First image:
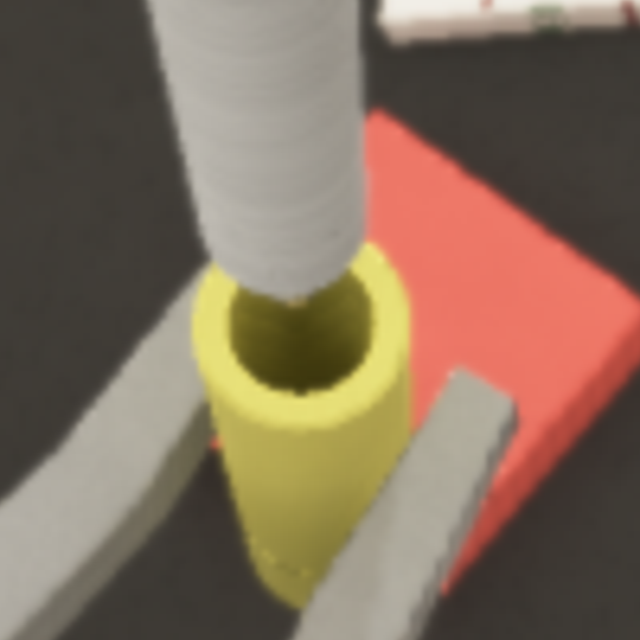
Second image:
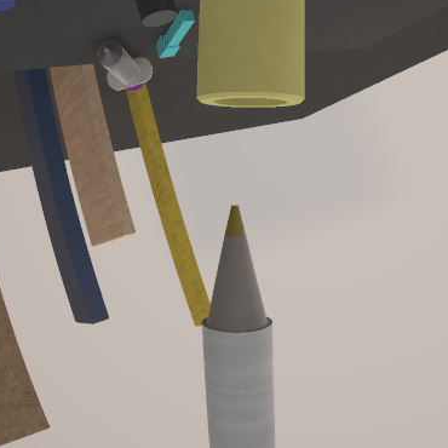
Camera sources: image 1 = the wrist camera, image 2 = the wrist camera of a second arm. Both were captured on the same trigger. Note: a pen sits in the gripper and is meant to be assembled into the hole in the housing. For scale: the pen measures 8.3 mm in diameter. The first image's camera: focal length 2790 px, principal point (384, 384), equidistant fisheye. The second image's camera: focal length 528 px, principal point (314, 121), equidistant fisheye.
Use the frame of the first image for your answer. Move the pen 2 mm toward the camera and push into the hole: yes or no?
No. That move goes the wrong way. Move the pen 2 mm away from the camera. Then push it straight in.
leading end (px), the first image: (296, 301)
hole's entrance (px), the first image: (301, 323)
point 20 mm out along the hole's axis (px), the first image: (285, 209)
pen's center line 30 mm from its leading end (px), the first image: (267, 95)
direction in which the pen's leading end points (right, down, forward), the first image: [0.01, 0.27, 0.96]
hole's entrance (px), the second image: (250, 102)
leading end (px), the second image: (234, 205)
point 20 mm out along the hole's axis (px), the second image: (251, 270)
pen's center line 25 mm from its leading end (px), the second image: (240, 405)
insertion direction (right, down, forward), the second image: [0.00, -1.00, 0.08]
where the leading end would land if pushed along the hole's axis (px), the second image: (235, 100)
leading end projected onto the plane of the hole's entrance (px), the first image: (305, 363)
